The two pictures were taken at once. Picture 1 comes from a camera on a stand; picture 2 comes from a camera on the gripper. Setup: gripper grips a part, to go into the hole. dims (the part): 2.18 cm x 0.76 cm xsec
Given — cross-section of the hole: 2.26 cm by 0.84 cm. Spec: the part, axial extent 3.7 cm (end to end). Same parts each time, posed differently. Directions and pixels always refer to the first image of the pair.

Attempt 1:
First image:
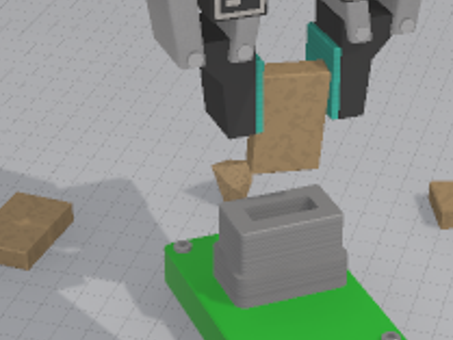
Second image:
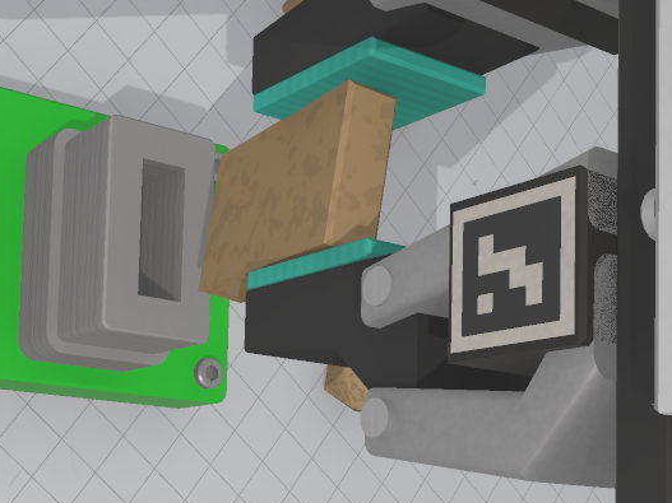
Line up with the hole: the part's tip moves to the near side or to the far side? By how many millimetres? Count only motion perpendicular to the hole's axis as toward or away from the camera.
5 mm to the near side

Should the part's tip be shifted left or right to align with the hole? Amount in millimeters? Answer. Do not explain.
0 mm

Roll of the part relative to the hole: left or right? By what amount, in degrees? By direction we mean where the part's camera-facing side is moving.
8° left

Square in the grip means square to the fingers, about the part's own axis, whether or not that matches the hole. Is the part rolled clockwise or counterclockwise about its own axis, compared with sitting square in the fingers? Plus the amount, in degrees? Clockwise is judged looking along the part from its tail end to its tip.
8° clockwise

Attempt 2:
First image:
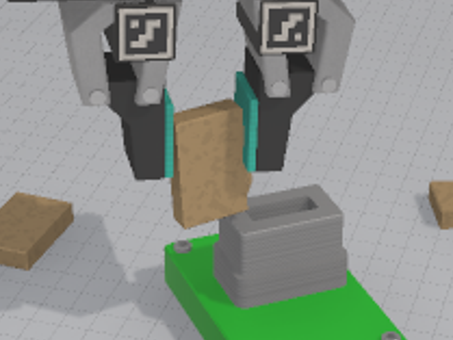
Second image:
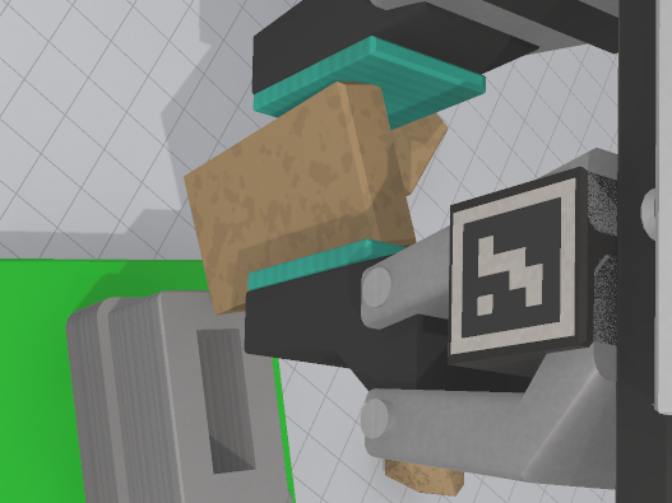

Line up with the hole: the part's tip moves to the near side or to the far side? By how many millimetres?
10 mm to the far side

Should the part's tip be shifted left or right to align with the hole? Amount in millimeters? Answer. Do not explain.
22 mm right

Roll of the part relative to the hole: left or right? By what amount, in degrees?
5° right

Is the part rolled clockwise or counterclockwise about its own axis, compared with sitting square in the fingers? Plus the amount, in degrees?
14° counterclockwise

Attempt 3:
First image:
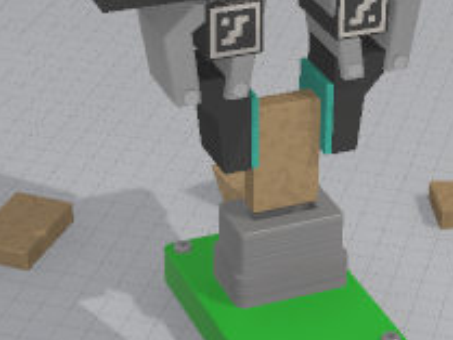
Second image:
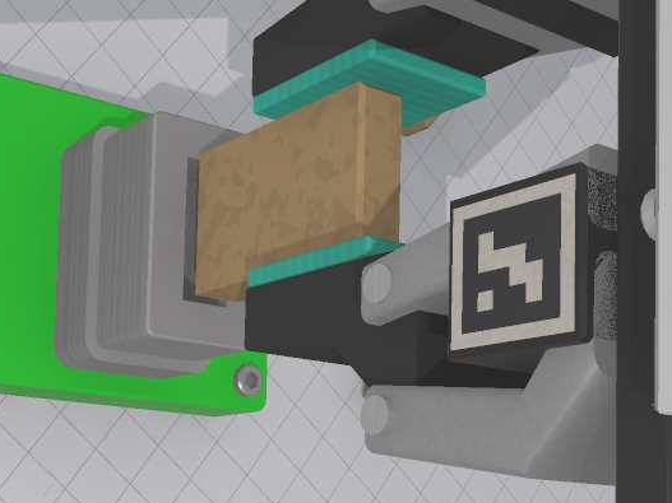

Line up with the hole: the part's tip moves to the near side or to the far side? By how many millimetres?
0 mm

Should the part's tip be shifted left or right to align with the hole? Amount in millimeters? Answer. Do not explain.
0 mm

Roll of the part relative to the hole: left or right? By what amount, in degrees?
0°

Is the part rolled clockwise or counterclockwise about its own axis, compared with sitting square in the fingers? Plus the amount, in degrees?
0°
